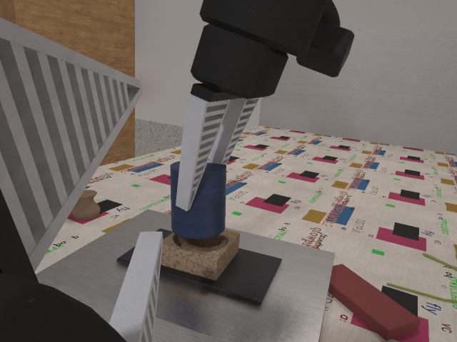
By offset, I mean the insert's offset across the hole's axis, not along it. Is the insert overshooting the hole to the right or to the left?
left
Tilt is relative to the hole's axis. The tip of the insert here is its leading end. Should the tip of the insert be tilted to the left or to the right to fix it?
The tip should be tilted to the left.
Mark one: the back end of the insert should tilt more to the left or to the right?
right
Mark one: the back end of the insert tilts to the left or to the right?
left
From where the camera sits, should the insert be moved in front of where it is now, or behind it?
in front
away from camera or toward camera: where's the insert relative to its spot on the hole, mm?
away from camera, 4 mm
